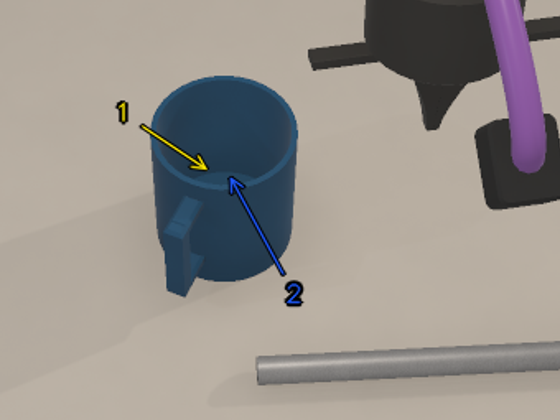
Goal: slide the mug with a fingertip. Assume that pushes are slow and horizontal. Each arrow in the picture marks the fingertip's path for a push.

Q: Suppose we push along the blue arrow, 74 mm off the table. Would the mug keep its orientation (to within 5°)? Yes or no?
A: Yes

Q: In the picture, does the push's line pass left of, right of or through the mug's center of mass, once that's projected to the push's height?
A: Through it

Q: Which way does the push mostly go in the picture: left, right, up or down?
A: up

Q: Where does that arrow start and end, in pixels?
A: From (283, 273) to (231, 178)
